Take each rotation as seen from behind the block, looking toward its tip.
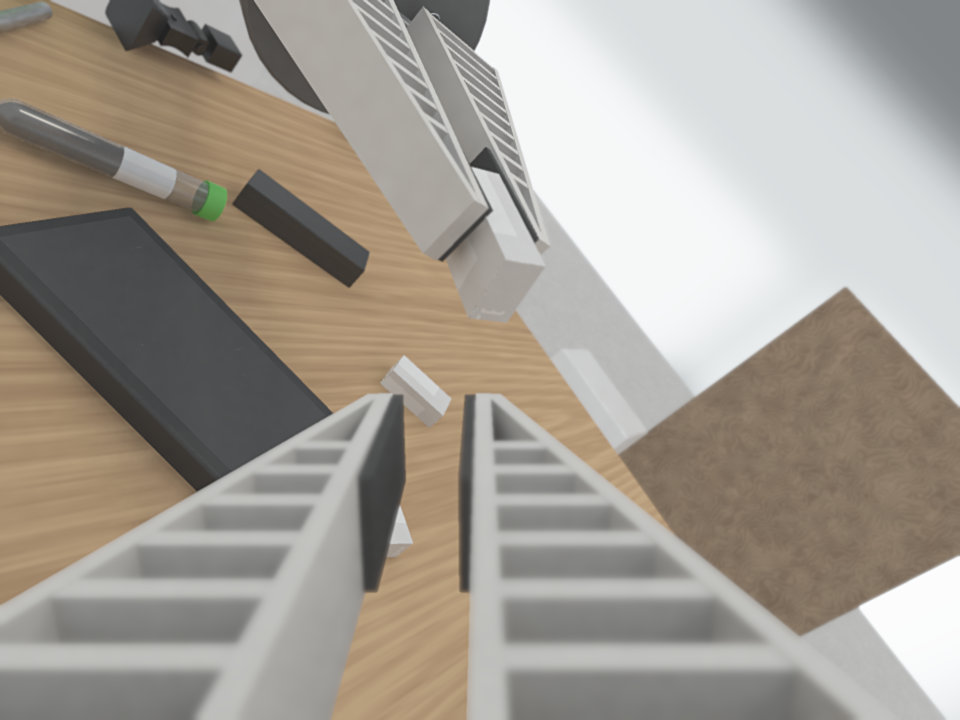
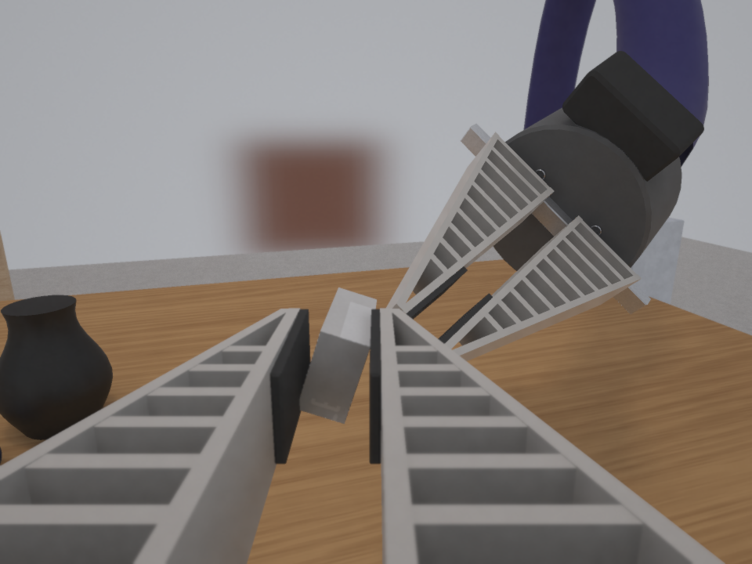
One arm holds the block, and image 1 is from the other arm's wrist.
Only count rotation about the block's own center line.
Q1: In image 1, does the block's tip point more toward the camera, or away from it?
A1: Toward
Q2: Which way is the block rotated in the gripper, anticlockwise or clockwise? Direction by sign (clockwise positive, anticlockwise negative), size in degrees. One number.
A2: 17.7
